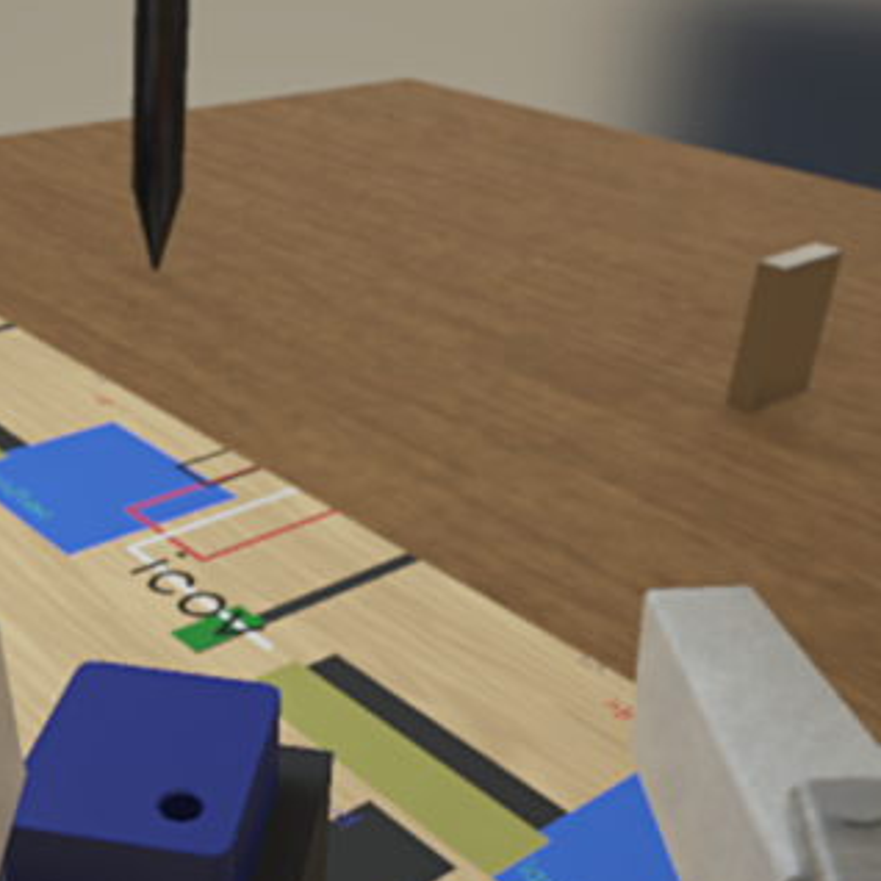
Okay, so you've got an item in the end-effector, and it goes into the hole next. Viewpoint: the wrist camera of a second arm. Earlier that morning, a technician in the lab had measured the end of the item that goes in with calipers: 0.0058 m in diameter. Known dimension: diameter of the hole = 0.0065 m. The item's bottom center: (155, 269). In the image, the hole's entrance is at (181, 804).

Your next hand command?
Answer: Tilt the item's back end 3° left and 7° towards the camera, pivoting on its bottom. Move the item 2 mm right and 3 mm away from the camera. Then push it straight in.

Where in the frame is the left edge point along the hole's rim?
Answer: (159, 805)

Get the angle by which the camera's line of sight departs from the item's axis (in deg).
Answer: 80°

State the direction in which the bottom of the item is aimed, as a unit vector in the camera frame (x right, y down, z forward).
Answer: [-0.06, 0.90, 0.43]

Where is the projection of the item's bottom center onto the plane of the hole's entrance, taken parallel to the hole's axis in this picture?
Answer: (167, 816)

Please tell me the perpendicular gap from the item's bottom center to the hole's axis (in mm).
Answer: 3 mm
